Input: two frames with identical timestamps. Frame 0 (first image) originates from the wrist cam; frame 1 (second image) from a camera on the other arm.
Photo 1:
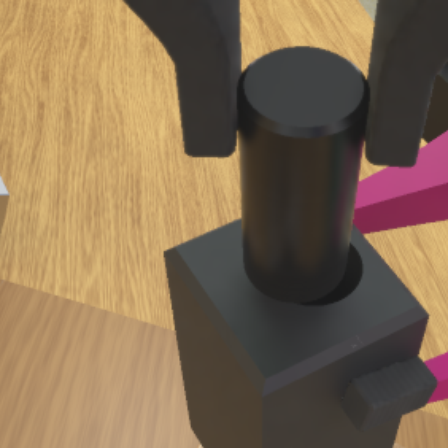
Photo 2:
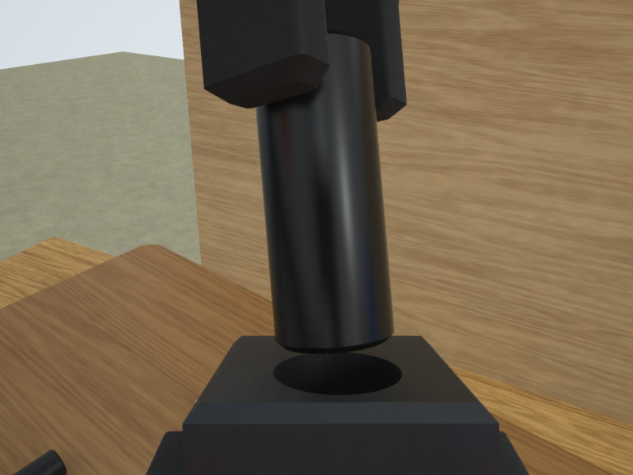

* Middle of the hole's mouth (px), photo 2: (337,370)
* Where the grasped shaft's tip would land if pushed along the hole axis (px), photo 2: (335,362)
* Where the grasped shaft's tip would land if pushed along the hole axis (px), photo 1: (294,274)
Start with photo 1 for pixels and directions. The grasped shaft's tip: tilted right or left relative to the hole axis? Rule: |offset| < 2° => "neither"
neither
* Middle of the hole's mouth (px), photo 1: (312,265)
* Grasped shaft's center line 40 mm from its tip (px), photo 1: (303,95)
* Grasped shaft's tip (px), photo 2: (335,340)
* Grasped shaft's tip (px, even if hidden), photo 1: (294,262)
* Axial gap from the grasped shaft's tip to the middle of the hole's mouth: 3 mm
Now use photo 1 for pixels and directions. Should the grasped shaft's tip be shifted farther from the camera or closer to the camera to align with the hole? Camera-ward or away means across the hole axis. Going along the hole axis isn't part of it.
Farther
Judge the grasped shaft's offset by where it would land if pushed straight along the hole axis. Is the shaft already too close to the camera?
Yes
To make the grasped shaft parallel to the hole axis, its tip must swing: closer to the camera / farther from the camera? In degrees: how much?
Closer, 6°
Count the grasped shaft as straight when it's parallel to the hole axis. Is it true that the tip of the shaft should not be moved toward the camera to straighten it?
No
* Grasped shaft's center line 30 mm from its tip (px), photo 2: (317,134)
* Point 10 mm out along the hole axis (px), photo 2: (337,298)
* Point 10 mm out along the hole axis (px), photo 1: (315,227)
